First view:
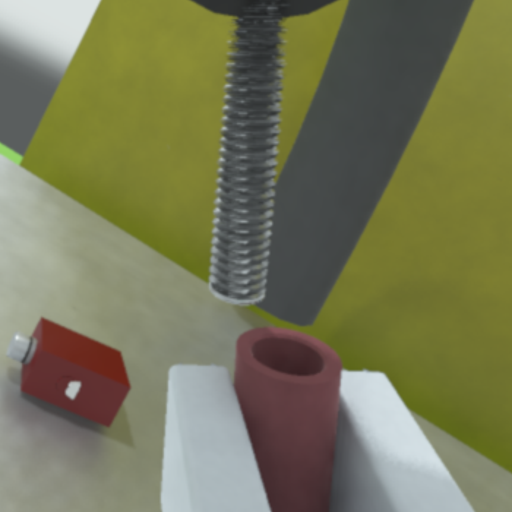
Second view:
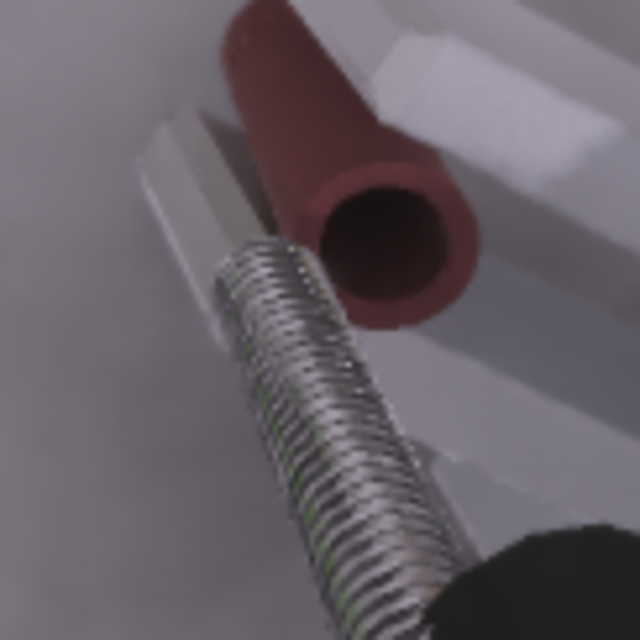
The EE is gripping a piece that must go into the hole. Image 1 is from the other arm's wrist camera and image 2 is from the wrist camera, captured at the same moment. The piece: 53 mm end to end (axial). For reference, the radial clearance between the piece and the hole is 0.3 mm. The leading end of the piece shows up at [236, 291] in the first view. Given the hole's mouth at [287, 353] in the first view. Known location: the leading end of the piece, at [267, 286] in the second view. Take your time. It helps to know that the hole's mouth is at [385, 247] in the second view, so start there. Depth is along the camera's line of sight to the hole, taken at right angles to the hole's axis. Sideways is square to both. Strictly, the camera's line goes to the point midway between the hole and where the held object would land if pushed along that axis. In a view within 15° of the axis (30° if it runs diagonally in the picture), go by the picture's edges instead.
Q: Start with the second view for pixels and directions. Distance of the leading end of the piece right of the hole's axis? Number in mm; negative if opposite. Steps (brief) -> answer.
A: Tip at [267, 286], hole at [385, 247]
Gap along the axis ≈ 3.7 mm
Pushed straight in, it lands at [257, 254]
Its miss has a component of 121.8 px left
Scale that way ≈ 19.26 px/mm
Offset = 121.8 / 19.26 = 6.3 mm
Answer: -6.3
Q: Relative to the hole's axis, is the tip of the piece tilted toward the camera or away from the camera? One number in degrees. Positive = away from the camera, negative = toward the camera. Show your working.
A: If it were straight, the piece would be seen about 28° from end-on
It's seen about 30° from end-on
Its rear end leans 30 - 28 = 2° away from the camera, so its tip points toward the camera
Answer: -2
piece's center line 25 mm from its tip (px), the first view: [255, 58]
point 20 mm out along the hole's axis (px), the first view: [301, 154]
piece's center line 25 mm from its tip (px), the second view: [399, 597]
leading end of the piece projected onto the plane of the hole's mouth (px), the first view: [234, 322]
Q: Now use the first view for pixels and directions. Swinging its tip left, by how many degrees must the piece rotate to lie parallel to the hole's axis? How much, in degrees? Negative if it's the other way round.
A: -1
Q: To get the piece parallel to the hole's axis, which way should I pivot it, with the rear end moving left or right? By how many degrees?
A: left, 1°
